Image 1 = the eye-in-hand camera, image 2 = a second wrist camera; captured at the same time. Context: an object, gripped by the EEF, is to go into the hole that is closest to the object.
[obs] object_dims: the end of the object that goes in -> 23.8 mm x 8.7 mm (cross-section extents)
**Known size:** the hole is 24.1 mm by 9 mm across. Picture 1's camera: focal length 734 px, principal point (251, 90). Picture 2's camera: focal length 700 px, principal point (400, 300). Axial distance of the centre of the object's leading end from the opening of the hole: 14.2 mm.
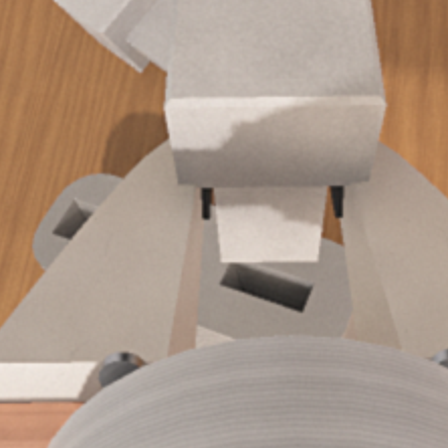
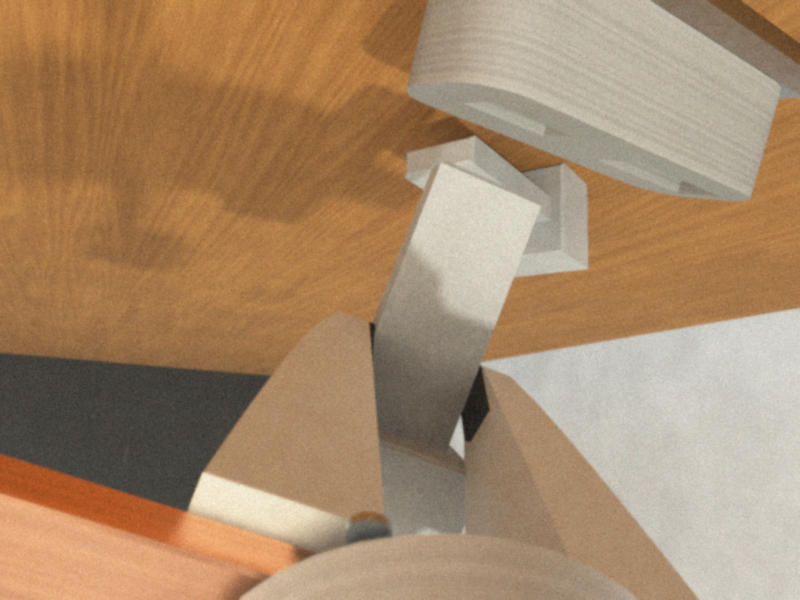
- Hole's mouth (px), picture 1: (266, 283)
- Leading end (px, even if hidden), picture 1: (268, 247)
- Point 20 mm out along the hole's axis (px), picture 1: (254, 245)
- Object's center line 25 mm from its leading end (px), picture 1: (269, 198)
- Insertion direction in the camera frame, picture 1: [0.15, 0.66, 0.73]
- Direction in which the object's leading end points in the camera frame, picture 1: [0.01, 0.61, 0.79]
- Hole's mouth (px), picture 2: (518, 120)
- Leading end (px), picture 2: (487, 182)
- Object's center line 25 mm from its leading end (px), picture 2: (446, 289)
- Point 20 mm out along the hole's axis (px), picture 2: (495, 211)
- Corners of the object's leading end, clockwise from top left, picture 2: (438, 165), (446, 160), (536, 200), (525, 202)
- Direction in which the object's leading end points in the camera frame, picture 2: [0.36, -0.93, 0.02]
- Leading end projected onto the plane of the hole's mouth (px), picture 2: (503, 118)
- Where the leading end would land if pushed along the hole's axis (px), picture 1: (276, 274)
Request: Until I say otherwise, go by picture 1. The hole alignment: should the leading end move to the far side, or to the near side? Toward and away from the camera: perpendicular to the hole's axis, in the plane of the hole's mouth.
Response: Near side
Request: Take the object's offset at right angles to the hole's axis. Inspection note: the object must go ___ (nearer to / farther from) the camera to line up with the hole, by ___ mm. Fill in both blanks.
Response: Nearer to, 1.8 mm
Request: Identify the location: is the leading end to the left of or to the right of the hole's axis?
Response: Right
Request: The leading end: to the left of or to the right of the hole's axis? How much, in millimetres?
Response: Right, 3.2 mm
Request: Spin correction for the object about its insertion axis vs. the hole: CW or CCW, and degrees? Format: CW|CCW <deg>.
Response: CW 24
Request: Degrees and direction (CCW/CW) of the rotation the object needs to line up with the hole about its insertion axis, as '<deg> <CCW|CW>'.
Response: 24 CW
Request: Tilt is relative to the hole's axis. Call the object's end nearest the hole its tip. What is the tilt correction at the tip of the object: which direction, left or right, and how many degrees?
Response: Right, 7°
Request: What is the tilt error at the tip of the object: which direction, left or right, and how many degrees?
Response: Left, 7°
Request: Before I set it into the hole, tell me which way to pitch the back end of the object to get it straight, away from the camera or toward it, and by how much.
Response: Away from the camera by 6°
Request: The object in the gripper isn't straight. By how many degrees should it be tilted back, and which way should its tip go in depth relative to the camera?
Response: 6°, tip toward the camera
